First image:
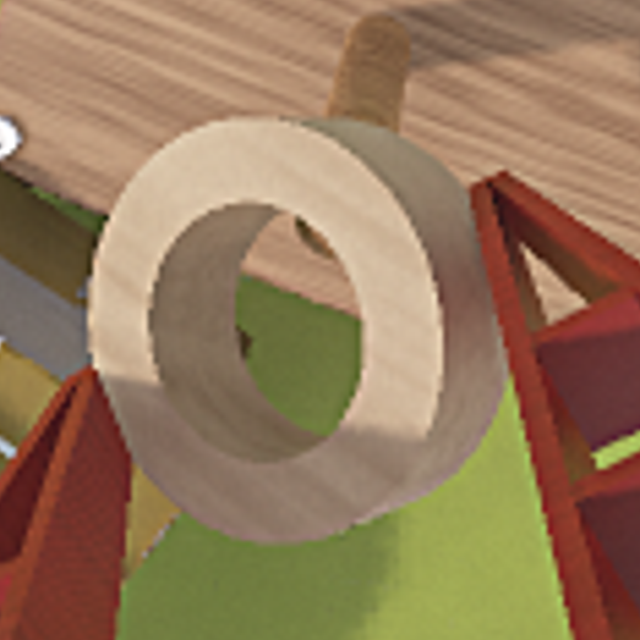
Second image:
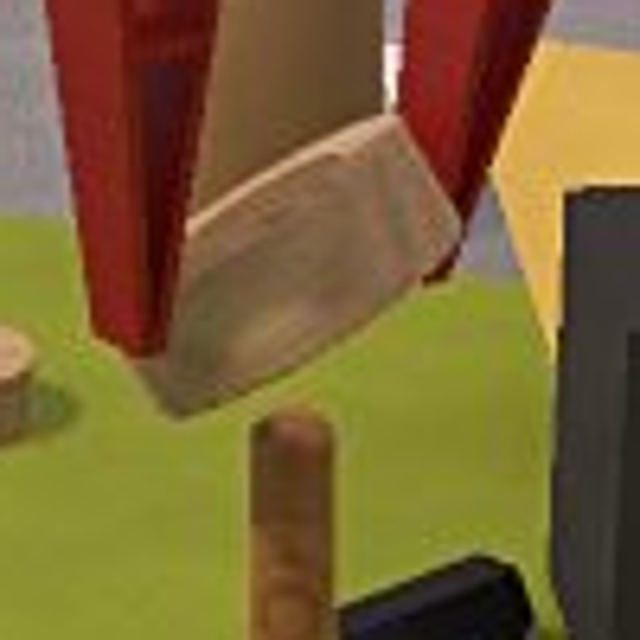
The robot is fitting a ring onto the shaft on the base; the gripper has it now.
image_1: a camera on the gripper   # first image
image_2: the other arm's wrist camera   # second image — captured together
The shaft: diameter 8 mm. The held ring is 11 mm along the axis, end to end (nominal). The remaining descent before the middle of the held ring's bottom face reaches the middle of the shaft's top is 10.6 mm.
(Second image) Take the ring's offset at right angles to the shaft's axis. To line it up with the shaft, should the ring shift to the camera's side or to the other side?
the other side
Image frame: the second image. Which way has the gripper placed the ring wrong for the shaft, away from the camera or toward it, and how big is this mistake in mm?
Toward the camera, 3.6 mm.
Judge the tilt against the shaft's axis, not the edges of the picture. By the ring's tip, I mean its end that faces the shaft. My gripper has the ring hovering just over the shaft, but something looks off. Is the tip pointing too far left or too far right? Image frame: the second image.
Too far right.
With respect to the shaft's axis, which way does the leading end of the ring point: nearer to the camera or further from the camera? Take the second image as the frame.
Nearer
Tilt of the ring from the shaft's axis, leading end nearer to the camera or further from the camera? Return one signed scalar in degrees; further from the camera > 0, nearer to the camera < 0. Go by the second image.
-7.4
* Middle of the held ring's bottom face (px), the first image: (333, 318)
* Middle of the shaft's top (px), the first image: (339, 223)
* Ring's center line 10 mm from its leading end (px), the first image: (260, 331)
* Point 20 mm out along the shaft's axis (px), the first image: (317, 324)
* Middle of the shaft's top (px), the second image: (293, 416)
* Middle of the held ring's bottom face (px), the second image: (310, 320)
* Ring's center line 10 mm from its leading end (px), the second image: (251, 224)
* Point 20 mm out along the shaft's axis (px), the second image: (294, 204)
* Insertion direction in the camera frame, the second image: [0.02, 0.88, 0.47]
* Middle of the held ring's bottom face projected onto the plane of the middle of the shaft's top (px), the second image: (309, 431)
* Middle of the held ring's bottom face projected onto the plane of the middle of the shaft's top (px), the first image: (344, 266)
